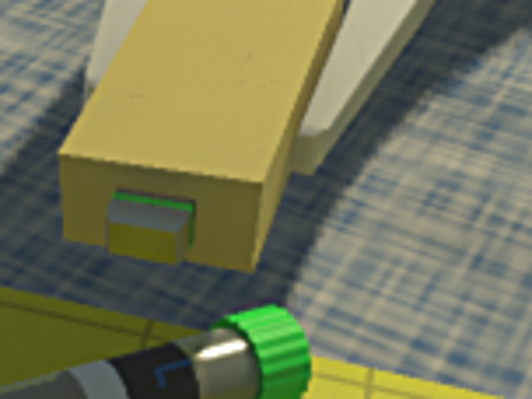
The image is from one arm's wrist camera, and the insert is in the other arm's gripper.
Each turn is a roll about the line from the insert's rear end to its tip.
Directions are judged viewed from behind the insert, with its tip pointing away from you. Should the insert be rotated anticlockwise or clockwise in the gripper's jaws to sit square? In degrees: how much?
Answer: 7° anticlockwise
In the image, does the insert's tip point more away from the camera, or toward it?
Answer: toward
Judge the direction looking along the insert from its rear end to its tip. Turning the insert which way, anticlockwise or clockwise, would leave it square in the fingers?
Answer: anticlockwise
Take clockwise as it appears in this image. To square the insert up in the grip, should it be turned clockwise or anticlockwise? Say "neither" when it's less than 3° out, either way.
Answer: clockwise
